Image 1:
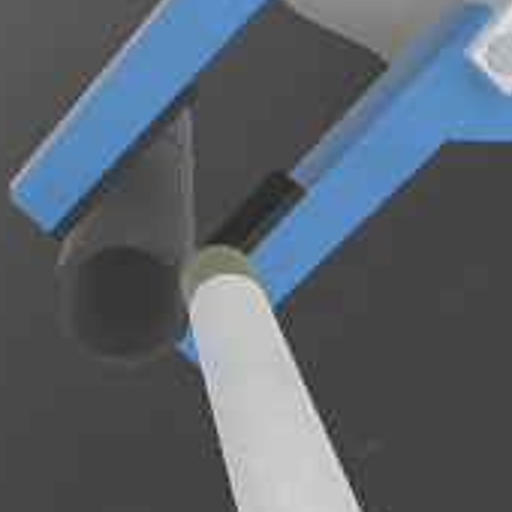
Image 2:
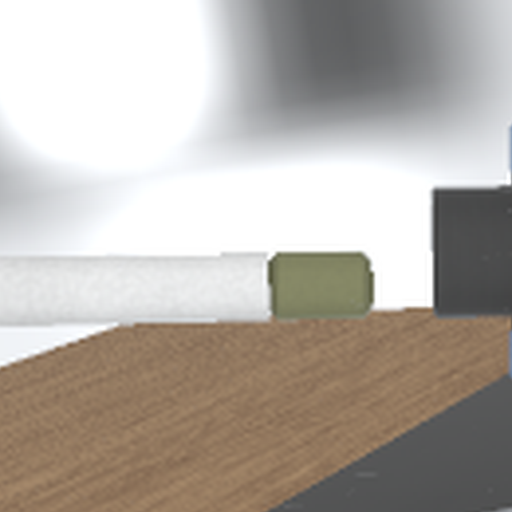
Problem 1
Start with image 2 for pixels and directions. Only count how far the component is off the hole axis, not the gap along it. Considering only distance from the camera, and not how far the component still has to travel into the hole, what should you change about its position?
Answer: Move it farther from the camera
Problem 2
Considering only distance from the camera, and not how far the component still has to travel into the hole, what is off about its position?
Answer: It is too close to the camera
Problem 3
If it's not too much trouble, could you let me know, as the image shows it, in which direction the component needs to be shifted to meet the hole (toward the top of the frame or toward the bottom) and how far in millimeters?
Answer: Toward the top of the frame, 3 mm
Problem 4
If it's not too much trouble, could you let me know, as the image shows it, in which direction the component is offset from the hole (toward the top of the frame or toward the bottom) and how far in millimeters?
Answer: Toward the bottom of the frame, 3 mm
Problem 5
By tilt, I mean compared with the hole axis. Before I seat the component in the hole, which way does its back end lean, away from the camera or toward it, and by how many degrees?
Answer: Toward the camera, by 6 degrees.
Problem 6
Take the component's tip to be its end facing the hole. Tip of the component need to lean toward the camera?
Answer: Yes
